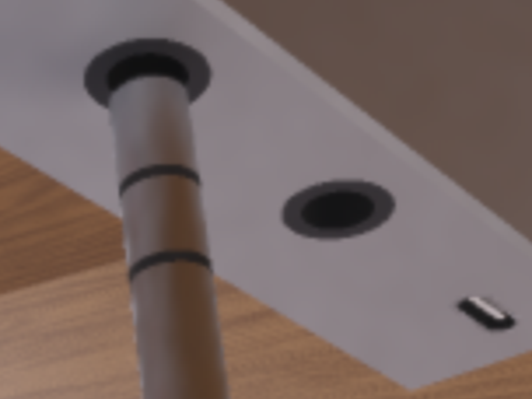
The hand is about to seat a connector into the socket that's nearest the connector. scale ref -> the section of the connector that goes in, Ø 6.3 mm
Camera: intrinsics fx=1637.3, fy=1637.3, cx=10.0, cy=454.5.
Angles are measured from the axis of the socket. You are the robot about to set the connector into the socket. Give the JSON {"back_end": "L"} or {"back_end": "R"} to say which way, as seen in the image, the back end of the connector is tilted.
{"back_end": "R"}

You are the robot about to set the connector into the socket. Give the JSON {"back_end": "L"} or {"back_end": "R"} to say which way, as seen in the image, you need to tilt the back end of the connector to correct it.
{"back_end": "L"}
